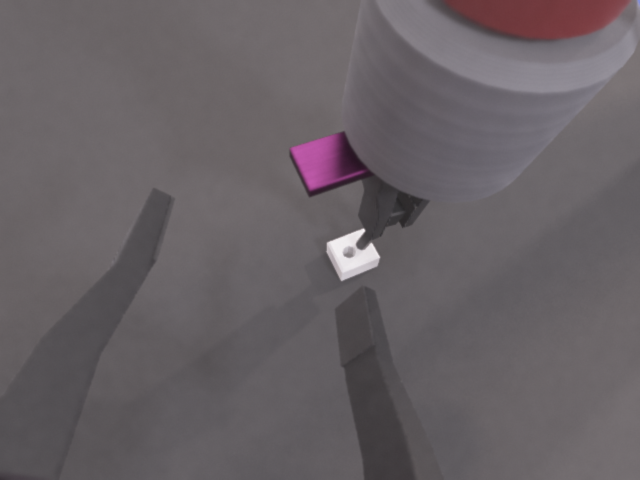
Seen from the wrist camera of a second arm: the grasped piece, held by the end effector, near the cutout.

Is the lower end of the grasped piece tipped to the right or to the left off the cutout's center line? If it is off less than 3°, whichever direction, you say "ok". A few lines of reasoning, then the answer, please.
Lower end at [360, 245]
30 mm back along its center line: [381, 220]
If it were straight, that would be at [365, 219]
The difference has a component of 16.0 px to the right
At about 1.86 px/mm, that's 16.0 / 1.86 = 8.6 mm
Its rear end leans asin(8.6 / 30) = 17° that way, so its lower end points to the left
Answer: left
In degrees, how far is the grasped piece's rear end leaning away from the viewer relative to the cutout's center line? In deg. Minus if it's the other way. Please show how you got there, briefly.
Lower end at [360, 245]
30 mm back along its center line: [381, 220]
If it were straight, that would be at [365, 219]
The difference has a component of 3.3 px away from the viewer
At about 1.58 px/mm, that's 3.3 / 1.58 = 2.1 mm
Its rear end leans asin(2.1 / 30) = 4° that way, so its lower end points toward the viewer
Answer: 4
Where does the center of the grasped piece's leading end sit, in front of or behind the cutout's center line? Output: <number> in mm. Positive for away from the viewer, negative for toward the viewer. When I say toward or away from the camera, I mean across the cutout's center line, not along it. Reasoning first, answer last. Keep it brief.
Lower end at [360, 245], cutout at [349, 251]
Gap along the axis ≈ 2.0 mm
Pushed straight in, it lands at [360, 246]
Its miss has a component of 6.9 px away from the viewer
Scale that way ≈ 1.47 px/mm
Offset = 6.9 / 1.47 = 4.7 mm
Answer: 4.7
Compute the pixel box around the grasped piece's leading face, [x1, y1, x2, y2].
[355, 240, 366, 250]
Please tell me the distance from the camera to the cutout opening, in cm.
25.9 cm
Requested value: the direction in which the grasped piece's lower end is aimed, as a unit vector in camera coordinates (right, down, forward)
[-0.30, 0.46, 0.83]
